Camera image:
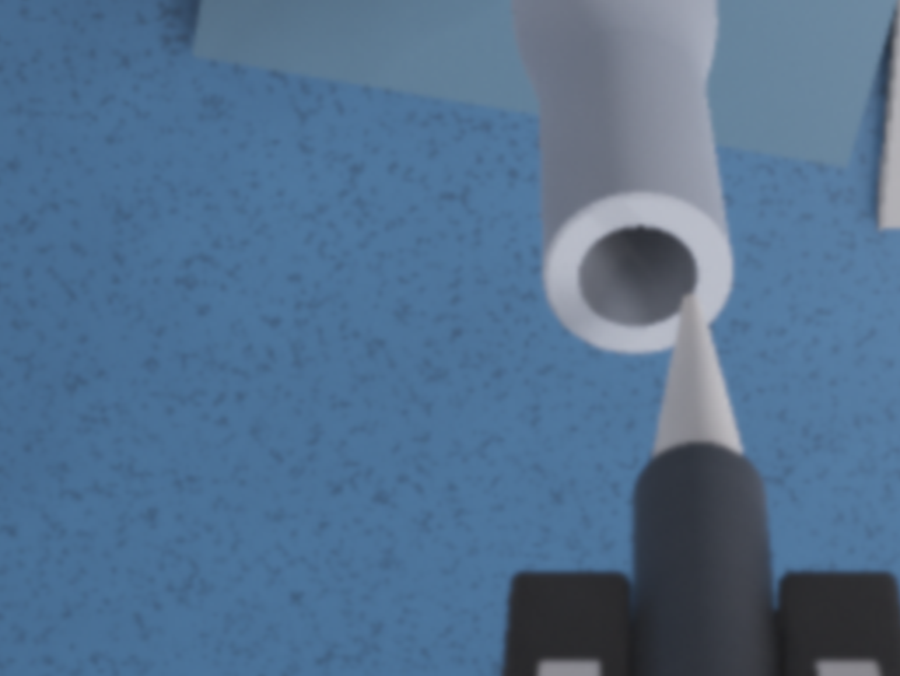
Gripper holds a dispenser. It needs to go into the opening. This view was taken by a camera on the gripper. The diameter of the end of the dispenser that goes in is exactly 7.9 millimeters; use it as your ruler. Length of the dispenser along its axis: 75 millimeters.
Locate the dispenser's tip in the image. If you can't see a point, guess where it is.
[691, 302]
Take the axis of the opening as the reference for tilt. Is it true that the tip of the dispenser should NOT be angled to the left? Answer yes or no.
no
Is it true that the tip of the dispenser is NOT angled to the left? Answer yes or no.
yes
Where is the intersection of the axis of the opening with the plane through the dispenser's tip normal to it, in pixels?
[639, 288]
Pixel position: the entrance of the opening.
[638, 276]
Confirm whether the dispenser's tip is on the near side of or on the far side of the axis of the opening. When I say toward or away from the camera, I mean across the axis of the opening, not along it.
Far side
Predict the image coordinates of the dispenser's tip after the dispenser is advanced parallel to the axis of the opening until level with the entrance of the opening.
[689, 290]
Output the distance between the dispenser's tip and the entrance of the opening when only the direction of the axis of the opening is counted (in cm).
0.2 cm
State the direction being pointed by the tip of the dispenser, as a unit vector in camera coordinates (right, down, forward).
[0.00, -0.31, 0.95]
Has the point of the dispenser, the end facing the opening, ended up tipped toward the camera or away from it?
Away from it
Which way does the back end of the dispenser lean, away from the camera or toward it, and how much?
Toward the camera, 7 degrees.
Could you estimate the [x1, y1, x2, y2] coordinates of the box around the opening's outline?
[577, 224, 698, 327]
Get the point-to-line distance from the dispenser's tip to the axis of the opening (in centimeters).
0.5 cm
